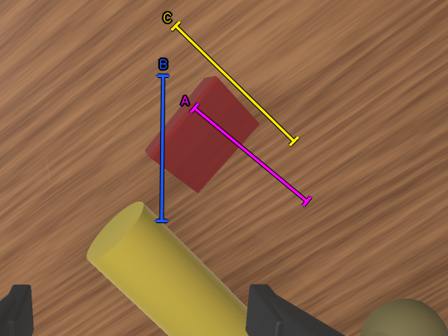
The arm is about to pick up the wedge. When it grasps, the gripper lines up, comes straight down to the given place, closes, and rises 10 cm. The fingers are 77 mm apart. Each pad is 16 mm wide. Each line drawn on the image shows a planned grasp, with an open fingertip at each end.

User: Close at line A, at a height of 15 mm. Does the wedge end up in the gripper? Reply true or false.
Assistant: false
